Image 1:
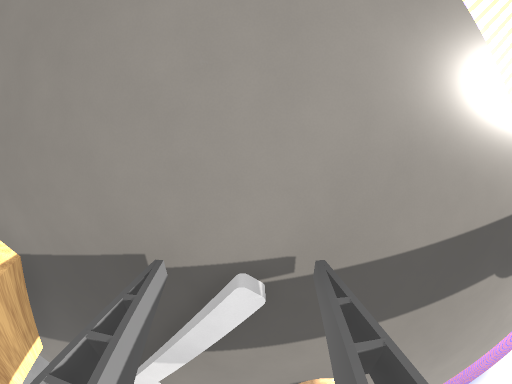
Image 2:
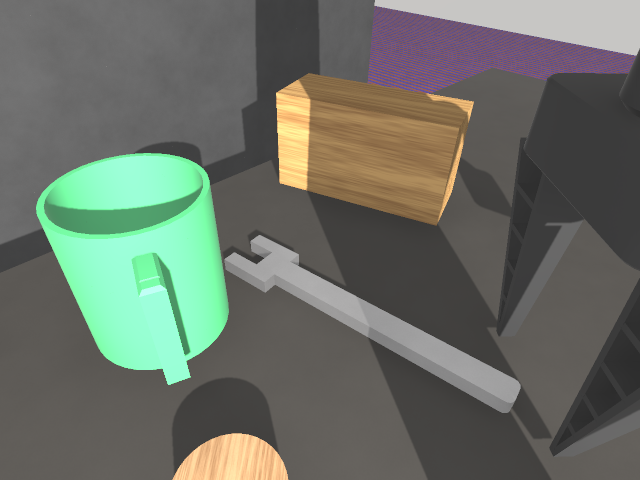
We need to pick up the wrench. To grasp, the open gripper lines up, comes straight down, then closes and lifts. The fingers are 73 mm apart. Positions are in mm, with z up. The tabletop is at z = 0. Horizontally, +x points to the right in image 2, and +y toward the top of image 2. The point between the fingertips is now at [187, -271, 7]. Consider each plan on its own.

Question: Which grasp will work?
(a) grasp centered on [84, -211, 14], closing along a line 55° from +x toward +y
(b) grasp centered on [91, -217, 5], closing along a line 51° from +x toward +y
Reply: (b)
